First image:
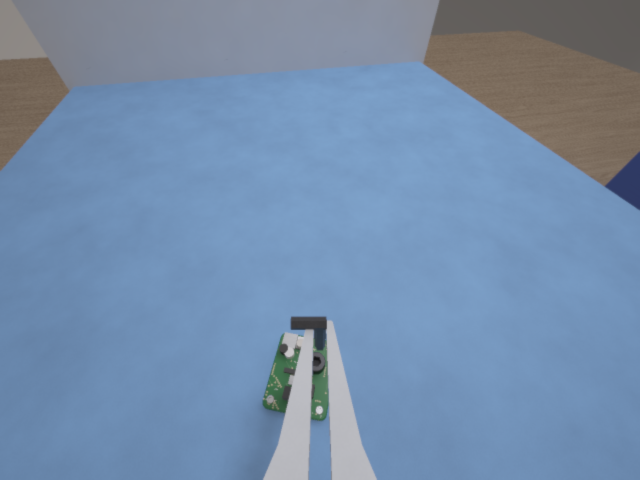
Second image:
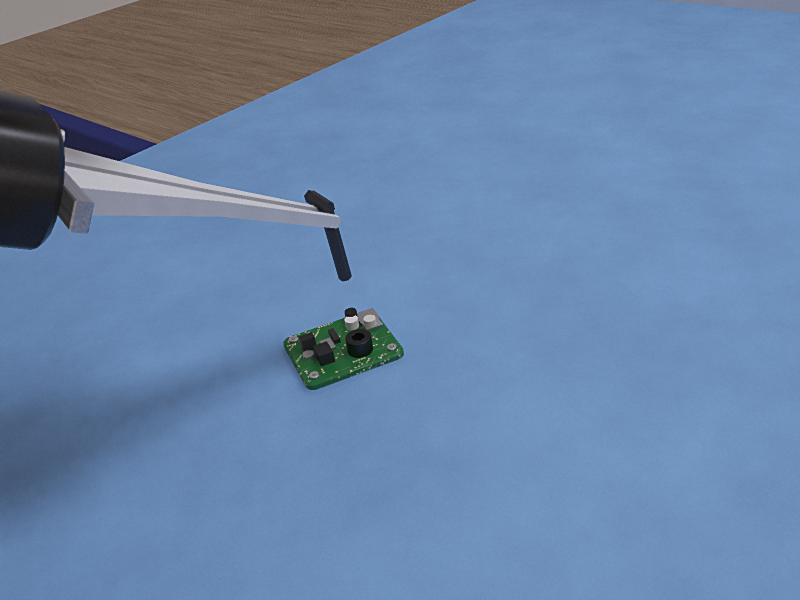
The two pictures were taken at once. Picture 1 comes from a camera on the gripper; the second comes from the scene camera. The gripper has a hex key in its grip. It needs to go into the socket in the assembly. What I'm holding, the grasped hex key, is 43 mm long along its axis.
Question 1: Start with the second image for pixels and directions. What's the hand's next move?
Tilt the hex key's upper end 5 deg right, pivoting on its tip. Roll it 11 deg clockwise, as seen from its upper end. Move the hex key 1.2 mm right and 3.2 mm away from the camera. Then slide it straight in.
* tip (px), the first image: [320, 345]
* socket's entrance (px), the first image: [316, 361]
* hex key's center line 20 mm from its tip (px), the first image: [320, 335]
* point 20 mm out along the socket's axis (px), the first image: [316, 351]
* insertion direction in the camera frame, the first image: [-0.01, 0.65, 0.76]
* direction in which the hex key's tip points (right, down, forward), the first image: [0.00, 0.59, 0.81]
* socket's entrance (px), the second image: [358, 336]
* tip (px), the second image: [345, 278]
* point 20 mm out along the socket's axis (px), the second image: [352, 304]
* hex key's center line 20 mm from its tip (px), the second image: [335, 243]
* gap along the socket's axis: 37.7 mm
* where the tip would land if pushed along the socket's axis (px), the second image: [356, 340]
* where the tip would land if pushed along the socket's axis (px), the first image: [319, 364]

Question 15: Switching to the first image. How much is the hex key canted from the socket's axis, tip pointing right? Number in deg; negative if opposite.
1

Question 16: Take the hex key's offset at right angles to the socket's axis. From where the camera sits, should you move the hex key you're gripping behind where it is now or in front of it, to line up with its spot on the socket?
Behind
